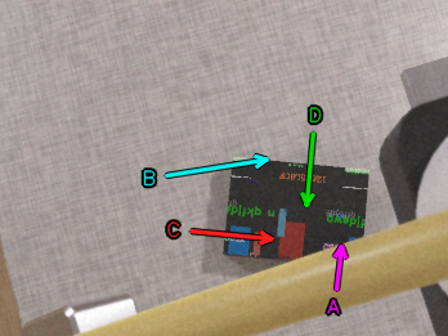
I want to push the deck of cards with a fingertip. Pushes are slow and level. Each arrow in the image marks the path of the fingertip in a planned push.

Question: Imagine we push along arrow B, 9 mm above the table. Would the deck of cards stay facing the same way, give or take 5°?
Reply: No
